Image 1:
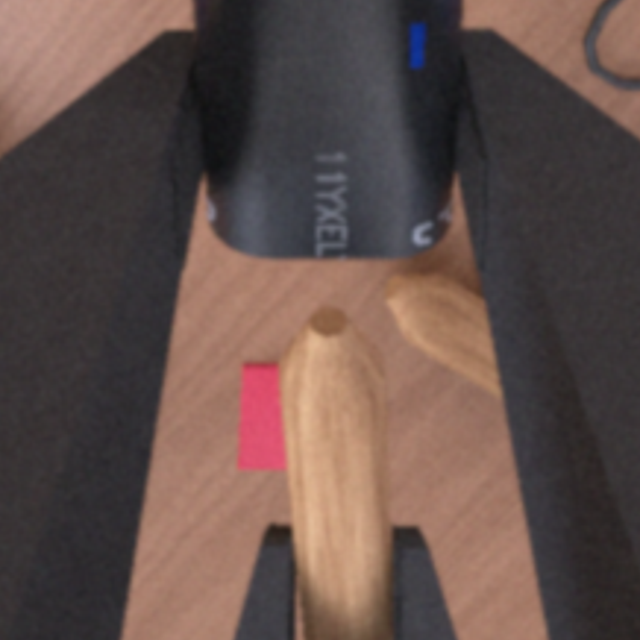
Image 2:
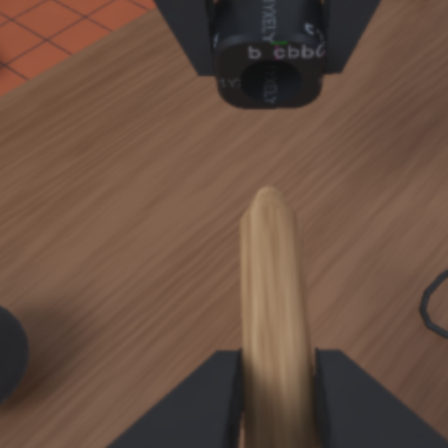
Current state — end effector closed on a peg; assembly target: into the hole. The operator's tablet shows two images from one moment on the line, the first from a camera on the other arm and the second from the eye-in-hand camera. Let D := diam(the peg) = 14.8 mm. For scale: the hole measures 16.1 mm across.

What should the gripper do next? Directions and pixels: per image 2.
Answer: Tilt the peg's back end 2° to the left, pivoting on its tip. Shift the peg 1 mm to the right and 5 mm nearer to the camera. Then guide it straight in.
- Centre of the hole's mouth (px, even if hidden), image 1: x=331, y=172
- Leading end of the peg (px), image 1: x=328, y=321
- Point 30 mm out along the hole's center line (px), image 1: x=333, y=353
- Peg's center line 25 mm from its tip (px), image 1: x=336, y=450
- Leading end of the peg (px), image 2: x=268, y=192
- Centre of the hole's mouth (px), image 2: x=270, y=81
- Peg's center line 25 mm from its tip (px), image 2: x=273, y=287
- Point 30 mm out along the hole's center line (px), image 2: x=271, y=181
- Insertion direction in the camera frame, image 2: [0.00, -0.90, 0.44]
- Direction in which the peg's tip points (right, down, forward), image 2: [-0.04, -0.89, 0.46]
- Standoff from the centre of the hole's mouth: 30 mm
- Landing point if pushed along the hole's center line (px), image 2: x=268, y=95
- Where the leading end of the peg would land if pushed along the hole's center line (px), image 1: x=326, y=144
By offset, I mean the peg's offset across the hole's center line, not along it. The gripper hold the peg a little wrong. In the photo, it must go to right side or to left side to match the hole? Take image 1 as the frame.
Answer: Right side
